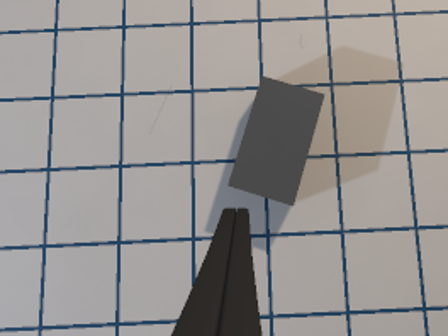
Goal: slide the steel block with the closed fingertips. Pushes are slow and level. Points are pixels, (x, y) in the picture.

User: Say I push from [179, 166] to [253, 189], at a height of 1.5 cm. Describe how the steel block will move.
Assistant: It slides, and turns counterclockwise by about 20° (seen from above).
